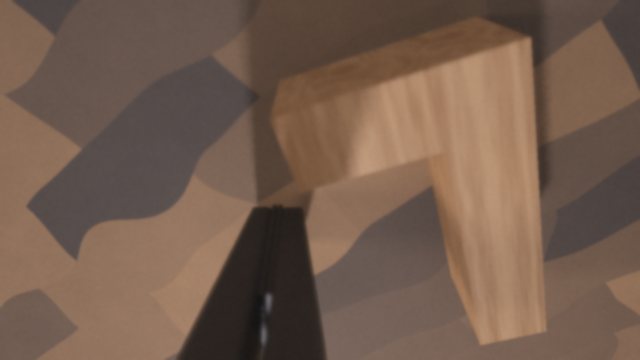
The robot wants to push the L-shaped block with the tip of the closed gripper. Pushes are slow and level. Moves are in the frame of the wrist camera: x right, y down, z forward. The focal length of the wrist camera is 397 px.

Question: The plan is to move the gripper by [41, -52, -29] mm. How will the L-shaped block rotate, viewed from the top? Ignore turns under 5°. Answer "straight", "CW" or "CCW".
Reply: CW
